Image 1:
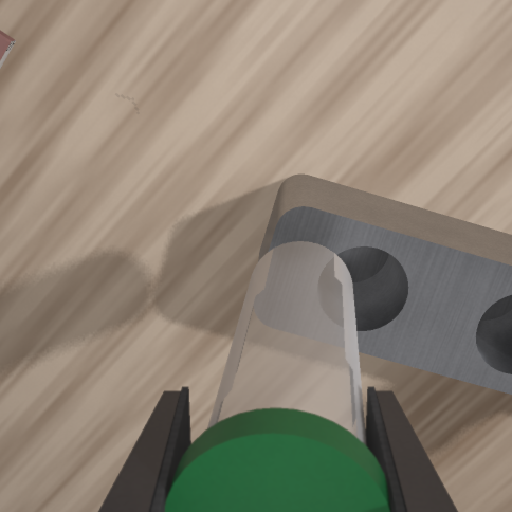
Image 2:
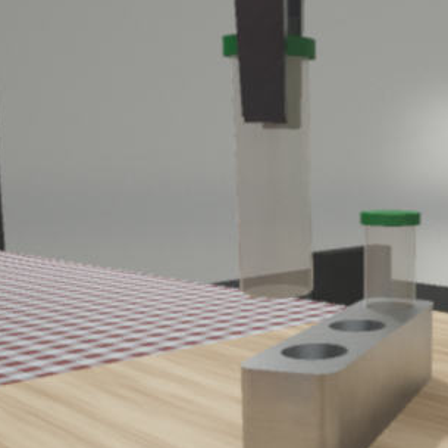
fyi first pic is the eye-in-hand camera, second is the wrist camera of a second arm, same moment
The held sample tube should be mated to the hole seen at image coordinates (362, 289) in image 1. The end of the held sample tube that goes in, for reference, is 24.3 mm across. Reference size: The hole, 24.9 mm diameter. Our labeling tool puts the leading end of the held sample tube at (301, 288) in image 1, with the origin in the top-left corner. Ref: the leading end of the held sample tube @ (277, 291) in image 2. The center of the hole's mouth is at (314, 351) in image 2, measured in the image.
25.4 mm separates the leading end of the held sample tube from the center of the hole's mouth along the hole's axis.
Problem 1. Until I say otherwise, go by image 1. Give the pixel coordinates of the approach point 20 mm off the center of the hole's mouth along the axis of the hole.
(370, 320)
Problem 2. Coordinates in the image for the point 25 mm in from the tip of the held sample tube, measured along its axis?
(296, 335)
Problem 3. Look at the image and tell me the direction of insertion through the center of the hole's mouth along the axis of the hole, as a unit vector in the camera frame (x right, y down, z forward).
[0.01, -0.29, 0.96]
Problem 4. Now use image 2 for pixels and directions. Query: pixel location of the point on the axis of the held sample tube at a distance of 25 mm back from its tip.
(275, 218)
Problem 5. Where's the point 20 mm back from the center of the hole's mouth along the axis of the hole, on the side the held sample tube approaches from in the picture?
(314, 297)
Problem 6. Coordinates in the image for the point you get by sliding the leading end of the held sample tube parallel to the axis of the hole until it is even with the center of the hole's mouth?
(278, 363)
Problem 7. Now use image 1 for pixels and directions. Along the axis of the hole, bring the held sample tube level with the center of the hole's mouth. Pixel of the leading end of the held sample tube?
(299, 253)
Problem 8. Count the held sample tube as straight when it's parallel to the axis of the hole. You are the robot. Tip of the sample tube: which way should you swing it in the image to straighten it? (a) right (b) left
b
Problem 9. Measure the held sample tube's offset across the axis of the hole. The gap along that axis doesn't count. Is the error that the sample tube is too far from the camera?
No
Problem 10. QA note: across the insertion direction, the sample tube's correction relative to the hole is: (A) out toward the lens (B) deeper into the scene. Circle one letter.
B
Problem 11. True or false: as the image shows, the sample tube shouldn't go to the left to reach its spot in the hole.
True
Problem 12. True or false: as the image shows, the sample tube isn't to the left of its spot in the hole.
False
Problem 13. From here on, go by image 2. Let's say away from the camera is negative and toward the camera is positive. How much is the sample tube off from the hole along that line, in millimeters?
+15.7 mm
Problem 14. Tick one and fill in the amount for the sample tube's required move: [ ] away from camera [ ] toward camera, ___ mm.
Away from camera, 15.7 mm
